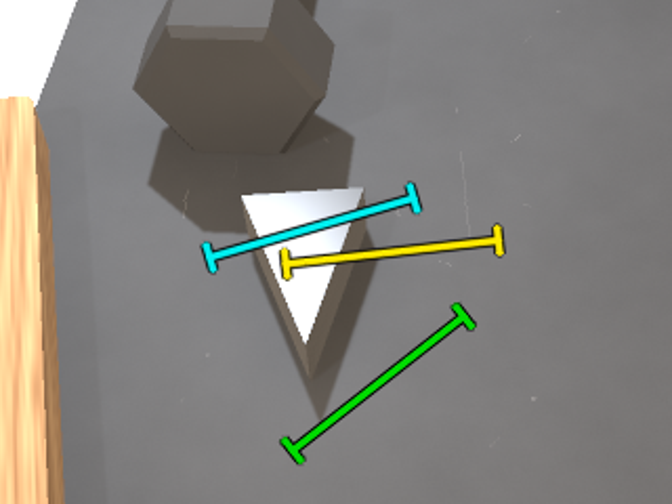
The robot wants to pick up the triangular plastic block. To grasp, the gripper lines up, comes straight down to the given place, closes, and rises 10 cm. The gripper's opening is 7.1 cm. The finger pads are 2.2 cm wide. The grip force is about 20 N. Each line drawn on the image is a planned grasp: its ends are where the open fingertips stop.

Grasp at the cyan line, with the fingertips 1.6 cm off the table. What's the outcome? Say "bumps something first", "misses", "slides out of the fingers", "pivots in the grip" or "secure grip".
secure grip
